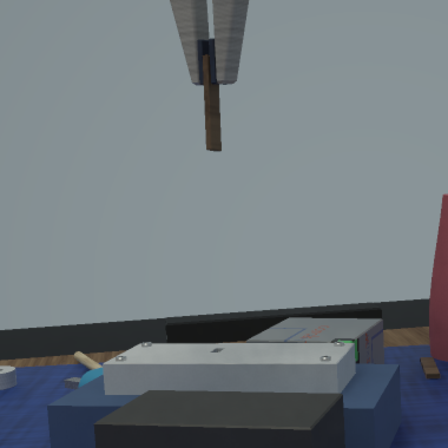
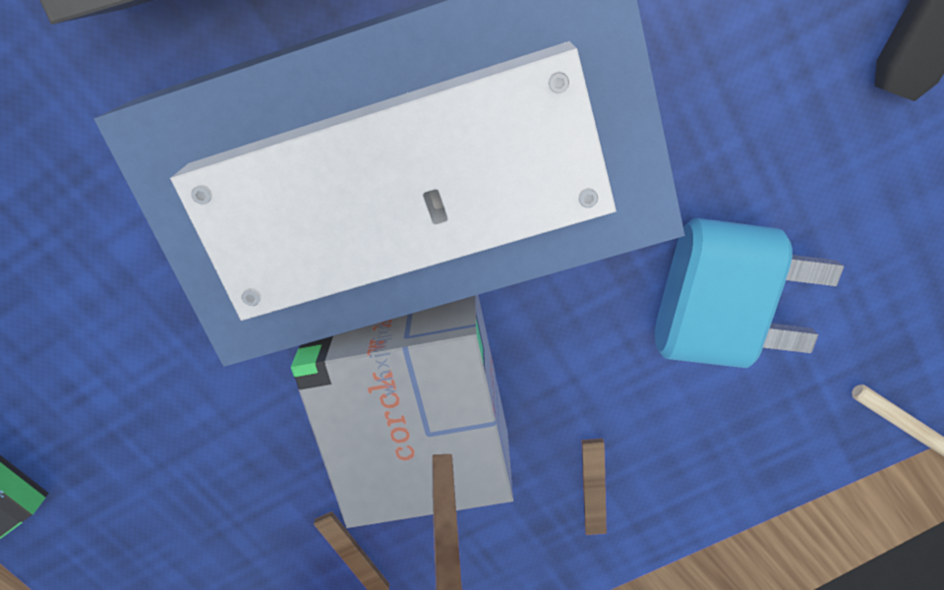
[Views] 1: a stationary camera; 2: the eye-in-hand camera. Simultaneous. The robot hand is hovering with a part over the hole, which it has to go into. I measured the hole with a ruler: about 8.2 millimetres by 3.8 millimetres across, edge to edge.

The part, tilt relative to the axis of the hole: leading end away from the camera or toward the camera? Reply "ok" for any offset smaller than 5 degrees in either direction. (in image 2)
toward

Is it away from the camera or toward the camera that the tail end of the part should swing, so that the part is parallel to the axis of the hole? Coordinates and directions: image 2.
toward

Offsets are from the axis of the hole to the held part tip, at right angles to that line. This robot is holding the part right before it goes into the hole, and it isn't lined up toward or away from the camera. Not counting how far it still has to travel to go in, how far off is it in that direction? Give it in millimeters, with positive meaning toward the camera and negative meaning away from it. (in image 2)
-10.7 mm

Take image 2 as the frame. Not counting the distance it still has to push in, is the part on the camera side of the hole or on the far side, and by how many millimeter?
On the far side, 10.7 mm.

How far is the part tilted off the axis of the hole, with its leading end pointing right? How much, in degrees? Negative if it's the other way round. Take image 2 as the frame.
-4

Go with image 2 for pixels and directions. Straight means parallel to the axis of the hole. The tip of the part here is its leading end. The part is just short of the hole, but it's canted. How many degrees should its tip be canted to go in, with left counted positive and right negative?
-4°

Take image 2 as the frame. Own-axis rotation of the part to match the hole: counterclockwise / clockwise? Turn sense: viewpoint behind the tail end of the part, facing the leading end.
counterclockwise

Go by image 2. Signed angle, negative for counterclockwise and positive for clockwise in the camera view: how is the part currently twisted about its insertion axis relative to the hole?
18°
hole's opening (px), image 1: [217, 349]
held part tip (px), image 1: [214, 150]
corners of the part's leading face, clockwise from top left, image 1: [205, 150], [211, 149], [222, 151], [216, 151]
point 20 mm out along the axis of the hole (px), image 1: [214, 302]
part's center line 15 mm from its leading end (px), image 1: [212, 114]
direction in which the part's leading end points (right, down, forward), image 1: [0.04, 1.00, 0.00]
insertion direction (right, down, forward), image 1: [0.04, 0.99, 0.14]
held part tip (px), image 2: [442, 471]
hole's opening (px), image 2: [435, 207]
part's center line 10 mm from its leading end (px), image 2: [445, 528]
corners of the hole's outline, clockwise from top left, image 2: [421, 193], [437, 188], [448, 221], [433, 225]
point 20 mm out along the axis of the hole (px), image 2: [431, 238]
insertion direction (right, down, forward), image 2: [-0.01, -0.43, 0.90]
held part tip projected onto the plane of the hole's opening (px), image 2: [452, 251]
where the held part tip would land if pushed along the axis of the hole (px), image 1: [225, 344]
